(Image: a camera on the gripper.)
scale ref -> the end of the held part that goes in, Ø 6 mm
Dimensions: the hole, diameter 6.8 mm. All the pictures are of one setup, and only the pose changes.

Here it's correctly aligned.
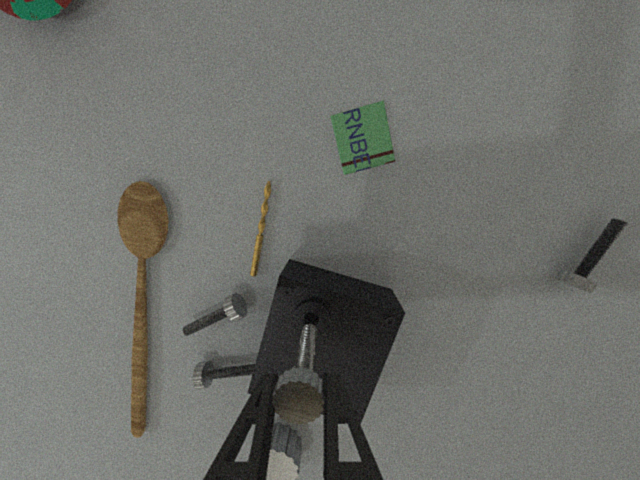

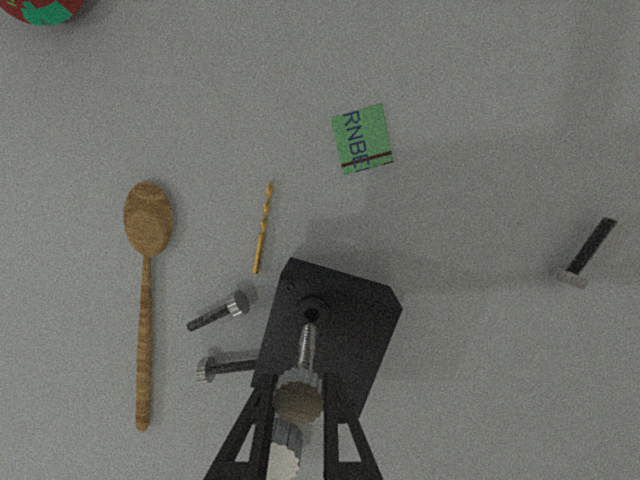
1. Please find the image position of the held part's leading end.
(309, 330)
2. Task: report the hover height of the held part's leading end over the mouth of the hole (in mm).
12.0 mm
